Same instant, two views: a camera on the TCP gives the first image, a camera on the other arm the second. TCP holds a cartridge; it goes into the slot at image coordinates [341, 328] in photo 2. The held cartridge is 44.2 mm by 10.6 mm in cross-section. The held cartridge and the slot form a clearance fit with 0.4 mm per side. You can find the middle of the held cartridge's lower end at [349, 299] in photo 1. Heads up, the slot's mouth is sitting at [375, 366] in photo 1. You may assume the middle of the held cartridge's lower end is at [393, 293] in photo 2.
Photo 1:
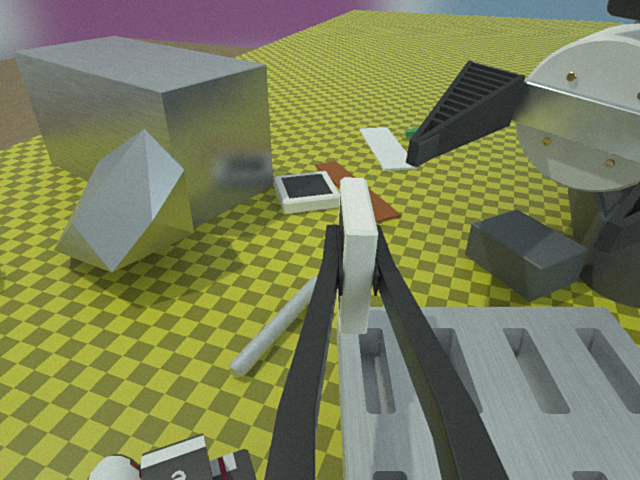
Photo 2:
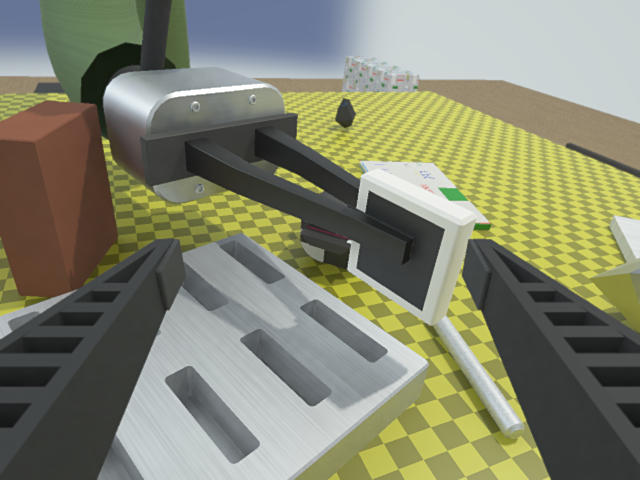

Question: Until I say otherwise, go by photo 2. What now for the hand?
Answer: Swing the cartridge's top 2° away from the camera, pivoting on its leading end. Move the cartridge 18.8 mm left. Then push it straight in.
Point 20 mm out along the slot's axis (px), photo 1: [378, 332]
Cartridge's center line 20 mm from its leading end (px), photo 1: [352, 259]
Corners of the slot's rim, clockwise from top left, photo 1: [357, 327], [382, 327], [396, 413], [366, 413]
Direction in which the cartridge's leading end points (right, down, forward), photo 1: [-0.03, 0.86, 0.51]
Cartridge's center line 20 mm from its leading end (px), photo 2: [402, 252]
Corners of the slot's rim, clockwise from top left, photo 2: [298, 307], [316, 298], [389, 351], [372, 364]
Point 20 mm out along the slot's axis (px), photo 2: [347, 291]
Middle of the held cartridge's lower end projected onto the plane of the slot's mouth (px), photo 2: [384, 336]
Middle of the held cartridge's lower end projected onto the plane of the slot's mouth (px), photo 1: [347, 339]
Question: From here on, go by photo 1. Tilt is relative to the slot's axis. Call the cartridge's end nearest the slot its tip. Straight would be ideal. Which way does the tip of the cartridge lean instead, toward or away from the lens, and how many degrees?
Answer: Toward the lens, 2°
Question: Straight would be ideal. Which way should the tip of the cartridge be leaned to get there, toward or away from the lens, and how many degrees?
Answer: Away from the lens, 2°
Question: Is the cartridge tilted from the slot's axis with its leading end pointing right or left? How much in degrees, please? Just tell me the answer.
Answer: Left, 1°
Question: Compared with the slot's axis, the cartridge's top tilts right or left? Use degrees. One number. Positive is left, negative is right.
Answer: -1
